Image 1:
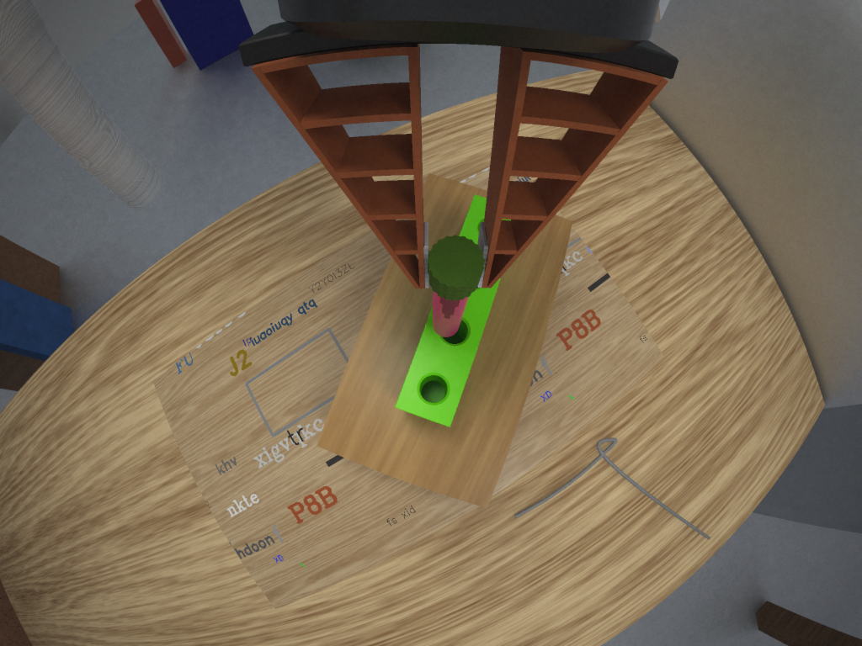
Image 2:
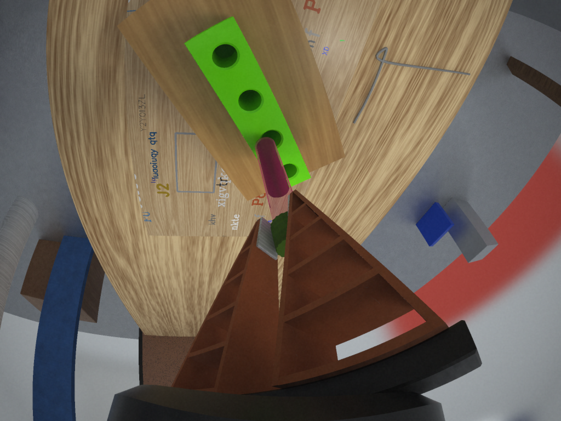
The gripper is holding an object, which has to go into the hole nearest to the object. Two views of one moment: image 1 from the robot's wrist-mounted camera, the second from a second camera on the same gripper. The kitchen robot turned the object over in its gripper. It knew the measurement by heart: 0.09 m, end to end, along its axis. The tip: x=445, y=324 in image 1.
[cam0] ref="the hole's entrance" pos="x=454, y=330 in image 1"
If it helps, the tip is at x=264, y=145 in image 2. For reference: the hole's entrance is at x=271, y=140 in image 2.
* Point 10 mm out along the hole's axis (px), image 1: x=455, y=326
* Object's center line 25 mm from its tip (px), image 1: x=447, y=312
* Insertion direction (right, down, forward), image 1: [0.00, 0.24, 0.97]
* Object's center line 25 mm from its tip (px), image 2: x=270, y=164
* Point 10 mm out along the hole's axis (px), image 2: x=273, y=147
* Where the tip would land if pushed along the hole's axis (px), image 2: x=264, y=142
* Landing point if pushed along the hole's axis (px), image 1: x=445, y=325

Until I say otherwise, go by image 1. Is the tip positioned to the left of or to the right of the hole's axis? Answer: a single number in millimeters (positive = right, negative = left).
-5.1

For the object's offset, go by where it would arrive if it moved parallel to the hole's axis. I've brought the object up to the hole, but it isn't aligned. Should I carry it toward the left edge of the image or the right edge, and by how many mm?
The right edge, 5.1 mm

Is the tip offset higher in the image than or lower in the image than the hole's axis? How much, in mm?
2.5 mm higher

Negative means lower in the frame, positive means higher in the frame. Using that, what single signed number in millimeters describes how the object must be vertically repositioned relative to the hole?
-2.5 mm
